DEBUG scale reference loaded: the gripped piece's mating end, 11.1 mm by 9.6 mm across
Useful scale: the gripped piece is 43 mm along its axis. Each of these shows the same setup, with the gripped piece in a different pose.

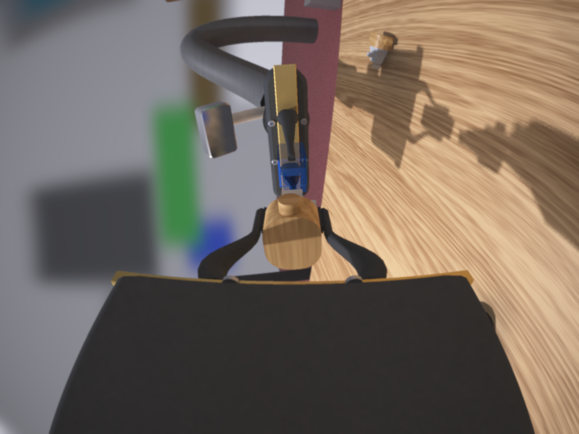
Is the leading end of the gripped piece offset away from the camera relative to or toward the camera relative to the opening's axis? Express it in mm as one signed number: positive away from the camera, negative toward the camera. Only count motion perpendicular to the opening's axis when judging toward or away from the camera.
1.5
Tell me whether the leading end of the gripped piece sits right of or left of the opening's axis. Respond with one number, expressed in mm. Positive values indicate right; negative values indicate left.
-1.6
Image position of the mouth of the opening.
(293, 180)
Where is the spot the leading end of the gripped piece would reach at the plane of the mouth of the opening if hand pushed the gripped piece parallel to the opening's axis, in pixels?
(291, 183)
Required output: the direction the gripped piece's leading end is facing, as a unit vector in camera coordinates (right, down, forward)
[0.01, -0.56, 0.83]

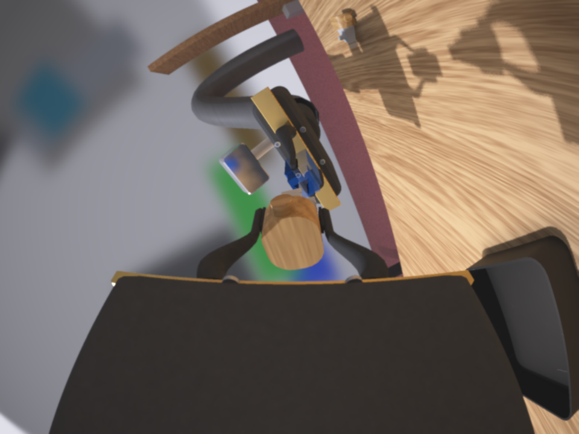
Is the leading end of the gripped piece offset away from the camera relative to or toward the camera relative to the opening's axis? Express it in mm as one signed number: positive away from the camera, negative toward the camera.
-5.9
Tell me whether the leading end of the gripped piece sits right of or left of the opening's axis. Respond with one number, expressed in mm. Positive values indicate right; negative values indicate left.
-6.9
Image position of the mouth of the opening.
(304, 186)
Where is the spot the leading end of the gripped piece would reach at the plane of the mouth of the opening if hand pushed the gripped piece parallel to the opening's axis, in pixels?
(292, 178)
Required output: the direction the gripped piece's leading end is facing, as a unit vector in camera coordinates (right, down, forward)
[0.01, -0.56, 0.83]

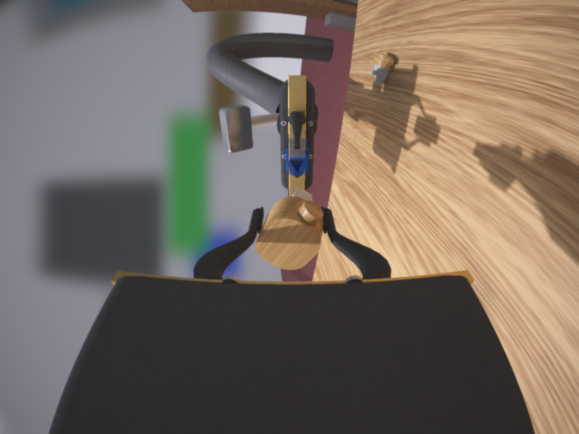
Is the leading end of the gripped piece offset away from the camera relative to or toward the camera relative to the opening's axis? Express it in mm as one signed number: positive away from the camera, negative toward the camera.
-3.6
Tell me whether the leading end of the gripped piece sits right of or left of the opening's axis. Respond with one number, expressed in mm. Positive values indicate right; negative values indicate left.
1.8
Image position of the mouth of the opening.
(297, 164)
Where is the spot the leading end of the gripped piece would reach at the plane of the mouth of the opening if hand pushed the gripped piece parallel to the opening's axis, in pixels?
(299, 160)
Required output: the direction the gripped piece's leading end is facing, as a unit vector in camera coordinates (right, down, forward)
[0.17, -0.58, 0.80]

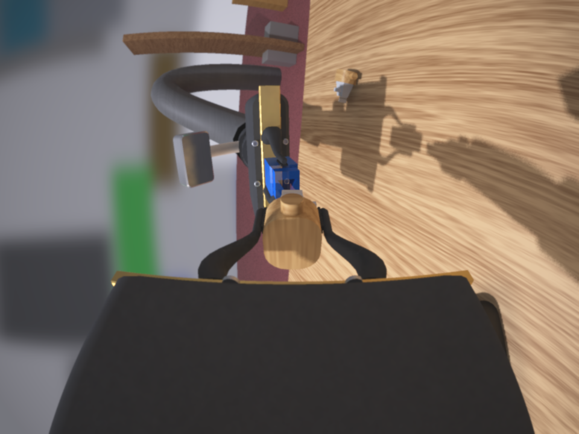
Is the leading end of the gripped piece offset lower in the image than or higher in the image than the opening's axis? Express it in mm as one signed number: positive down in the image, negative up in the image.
2.2
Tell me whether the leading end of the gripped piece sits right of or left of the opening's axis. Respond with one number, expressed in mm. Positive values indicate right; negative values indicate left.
0.1
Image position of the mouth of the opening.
(287, 184)
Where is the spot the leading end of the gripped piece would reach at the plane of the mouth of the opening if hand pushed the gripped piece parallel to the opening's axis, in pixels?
(287, 188)
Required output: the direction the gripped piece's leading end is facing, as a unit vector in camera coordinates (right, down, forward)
[0.01, -0.56, 0.83]

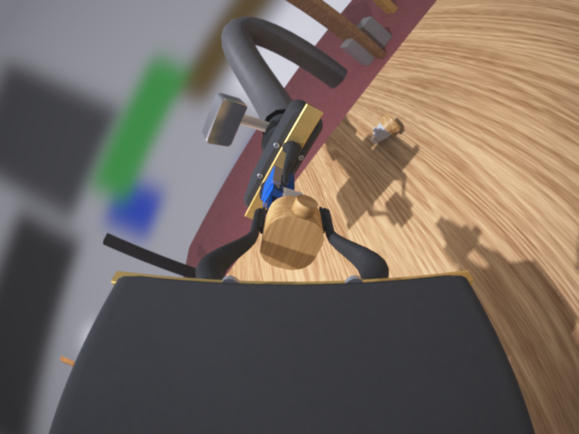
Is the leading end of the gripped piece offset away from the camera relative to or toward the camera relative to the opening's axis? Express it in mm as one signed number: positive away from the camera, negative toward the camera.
-22.9
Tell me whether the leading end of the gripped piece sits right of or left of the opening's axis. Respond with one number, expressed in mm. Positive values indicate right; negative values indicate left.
8.7
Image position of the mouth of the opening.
(276, 201)
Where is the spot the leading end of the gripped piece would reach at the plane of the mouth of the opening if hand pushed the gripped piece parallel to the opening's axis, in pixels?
(291, 172)
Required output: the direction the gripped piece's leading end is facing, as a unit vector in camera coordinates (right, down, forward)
[0.01, -0.56, 0.83]

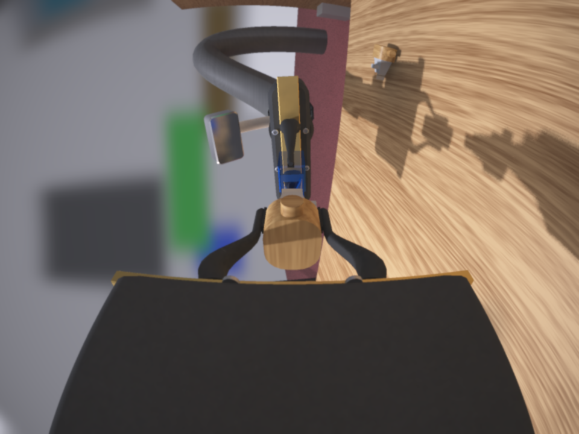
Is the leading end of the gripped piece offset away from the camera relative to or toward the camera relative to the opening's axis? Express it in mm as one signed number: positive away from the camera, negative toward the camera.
-5.7
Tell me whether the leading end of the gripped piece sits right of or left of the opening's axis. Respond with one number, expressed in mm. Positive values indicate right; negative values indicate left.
0.0
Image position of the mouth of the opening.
(292, 186)
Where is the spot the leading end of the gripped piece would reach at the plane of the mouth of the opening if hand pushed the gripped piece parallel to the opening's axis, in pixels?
(291, 178)
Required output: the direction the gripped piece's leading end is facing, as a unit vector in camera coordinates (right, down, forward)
[0.01, -0.58, 0.81]

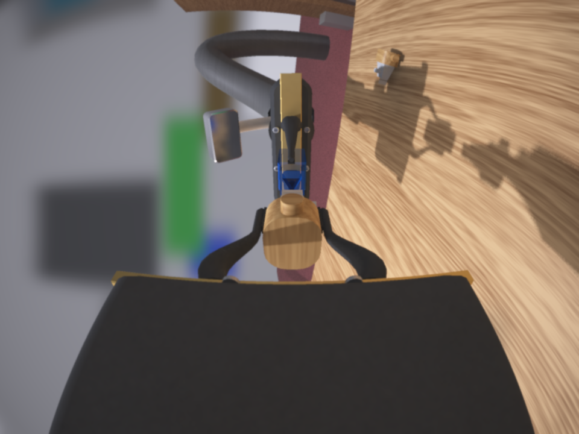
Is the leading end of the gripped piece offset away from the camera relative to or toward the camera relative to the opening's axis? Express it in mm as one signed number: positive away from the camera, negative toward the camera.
0.0
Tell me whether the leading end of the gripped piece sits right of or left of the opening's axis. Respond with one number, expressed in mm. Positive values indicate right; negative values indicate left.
0.0
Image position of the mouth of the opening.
(292, 183)
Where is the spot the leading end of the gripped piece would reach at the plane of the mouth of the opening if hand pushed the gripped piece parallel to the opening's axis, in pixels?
(292, 183)
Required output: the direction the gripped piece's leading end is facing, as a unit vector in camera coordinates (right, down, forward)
[0.01, -0.56, 0.83]

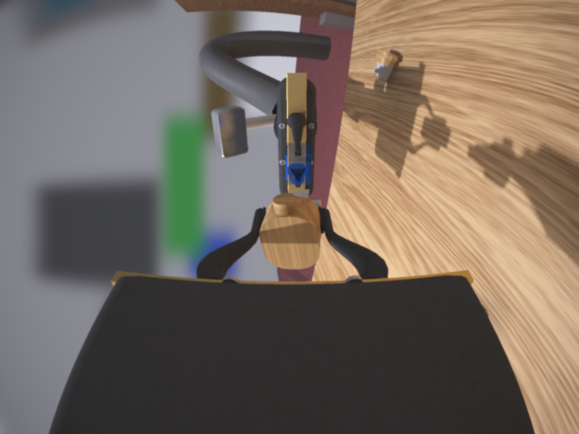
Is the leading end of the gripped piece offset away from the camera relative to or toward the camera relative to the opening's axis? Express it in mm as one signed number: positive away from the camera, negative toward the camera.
-0.1
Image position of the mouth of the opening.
(298, 173)
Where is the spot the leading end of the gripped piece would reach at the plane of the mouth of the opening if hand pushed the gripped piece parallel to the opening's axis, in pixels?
(298, 173)
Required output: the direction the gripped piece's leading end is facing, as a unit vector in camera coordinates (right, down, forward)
[0.14, -0.55, 0.82]
